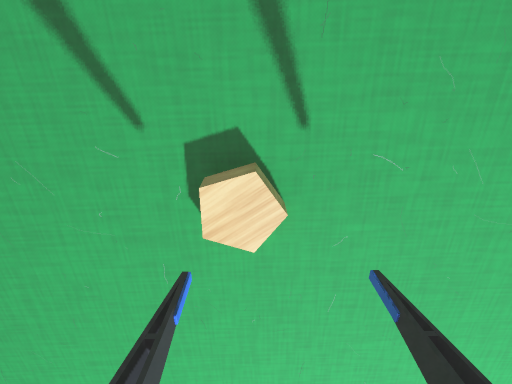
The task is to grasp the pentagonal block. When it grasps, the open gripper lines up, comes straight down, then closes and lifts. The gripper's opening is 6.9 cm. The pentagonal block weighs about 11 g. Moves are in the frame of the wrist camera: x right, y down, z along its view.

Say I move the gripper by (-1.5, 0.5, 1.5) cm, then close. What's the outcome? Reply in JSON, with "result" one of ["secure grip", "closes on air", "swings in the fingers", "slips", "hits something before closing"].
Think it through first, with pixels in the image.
Open fingertips: (165, 276) and (320, 275)
Their height above the table: 3.1 cm
Way in: clear.
Between the pads: nothing. They close 1.6 cm short of it.
Answer: {"result": "closes on air"}
